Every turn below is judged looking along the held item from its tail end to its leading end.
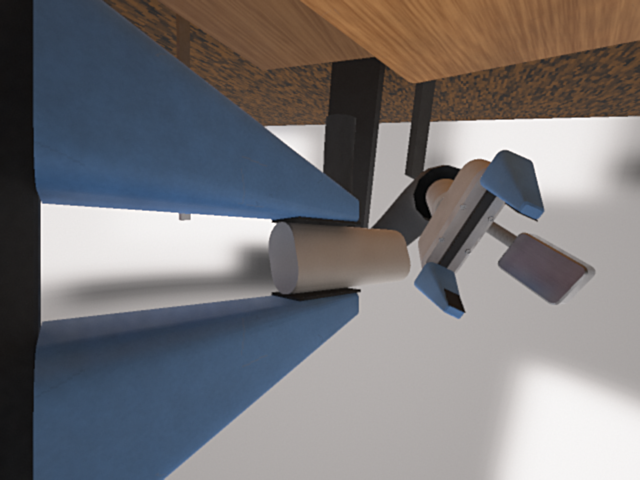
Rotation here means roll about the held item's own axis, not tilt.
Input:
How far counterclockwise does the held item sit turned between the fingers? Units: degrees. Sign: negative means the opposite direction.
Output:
16
